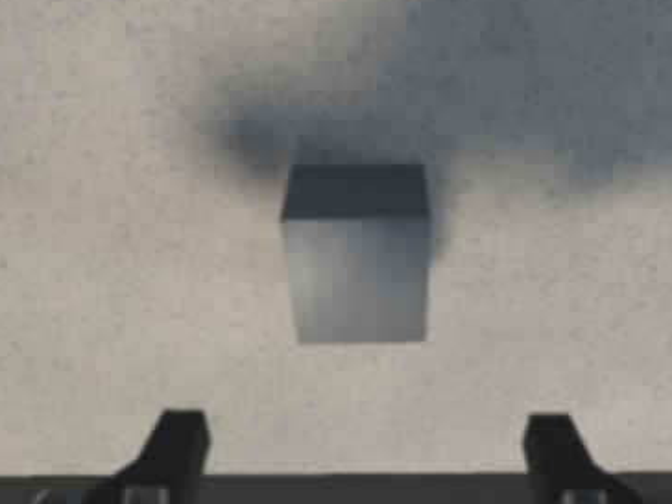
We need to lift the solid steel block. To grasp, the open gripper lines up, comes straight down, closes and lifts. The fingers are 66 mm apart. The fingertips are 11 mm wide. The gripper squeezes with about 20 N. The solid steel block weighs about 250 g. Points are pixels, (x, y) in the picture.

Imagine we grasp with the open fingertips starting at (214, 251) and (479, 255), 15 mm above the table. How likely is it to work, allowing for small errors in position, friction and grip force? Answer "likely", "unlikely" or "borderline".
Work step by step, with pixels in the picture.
Way in: clear.
The fingers overlap it by 10 mm from their tips.
Width at the pads: 33 mm
Once gripped, the pads press on it head-on.
Weight: about 250 g
Center of mass: (359, 255), 2 mm horizontally from the middle of where it's gripped
The pads can hold that.
Answer: likely
